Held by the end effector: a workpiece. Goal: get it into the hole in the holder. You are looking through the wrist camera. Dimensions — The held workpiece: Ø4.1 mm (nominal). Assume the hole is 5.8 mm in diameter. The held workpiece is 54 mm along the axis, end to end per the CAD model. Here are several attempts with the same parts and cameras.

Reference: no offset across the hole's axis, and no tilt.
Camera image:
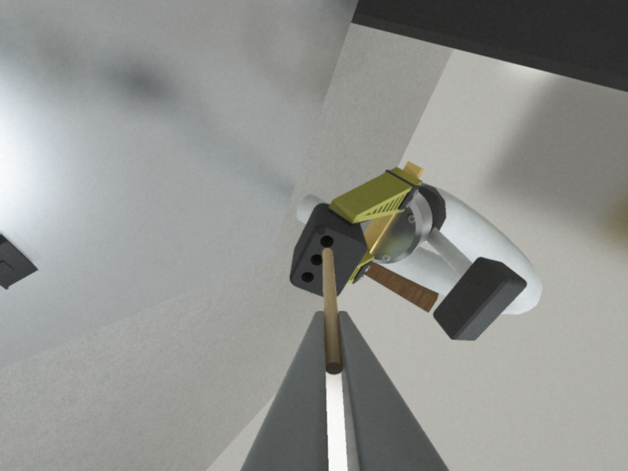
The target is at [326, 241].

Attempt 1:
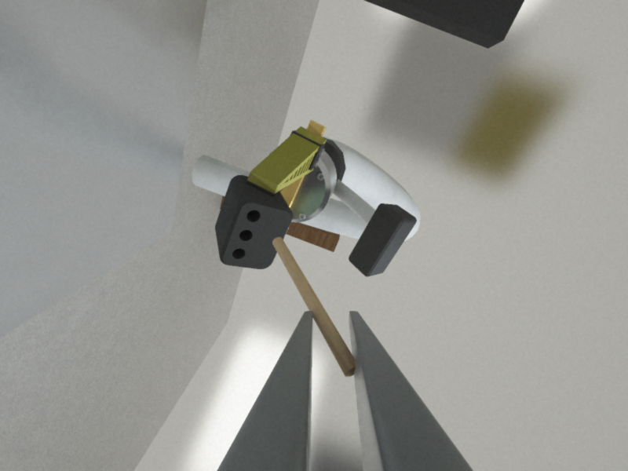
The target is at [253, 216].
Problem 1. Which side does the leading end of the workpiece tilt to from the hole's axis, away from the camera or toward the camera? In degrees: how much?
4° toward
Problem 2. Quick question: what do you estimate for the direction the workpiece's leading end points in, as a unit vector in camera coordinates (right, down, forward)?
[-0.42, -0.56, 0.71]

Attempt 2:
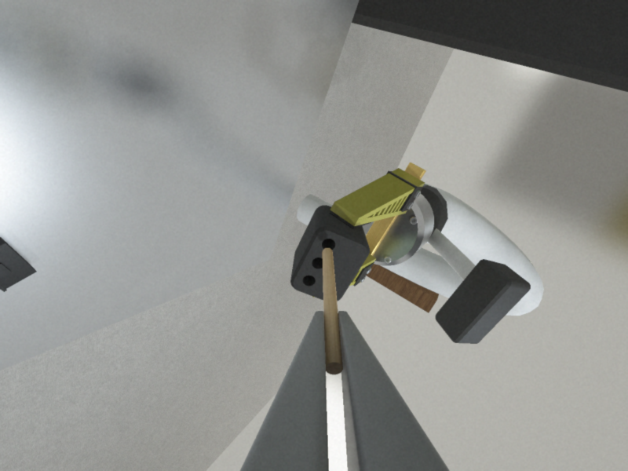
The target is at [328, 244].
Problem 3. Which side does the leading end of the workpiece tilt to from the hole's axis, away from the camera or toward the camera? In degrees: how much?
0°
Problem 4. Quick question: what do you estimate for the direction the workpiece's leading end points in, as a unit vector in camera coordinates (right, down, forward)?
[0.01, -0.44, 0.90]

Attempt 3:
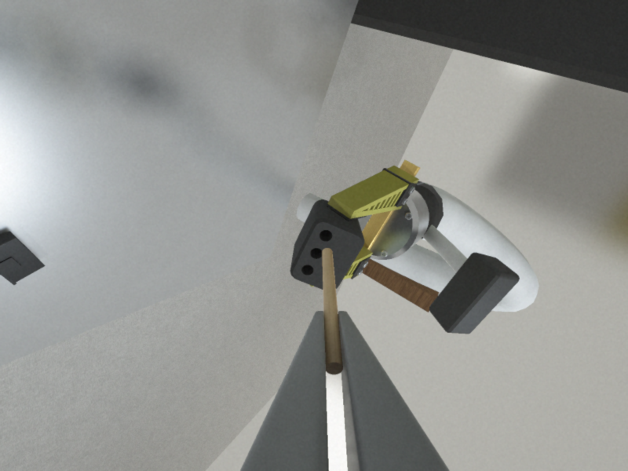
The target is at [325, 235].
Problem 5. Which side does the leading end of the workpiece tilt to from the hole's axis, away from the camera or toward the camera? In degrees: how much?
0°
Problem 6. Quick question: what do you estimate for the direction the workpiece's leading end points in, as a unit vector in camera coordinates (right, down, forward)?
[0.01, -0.44, 0.90]
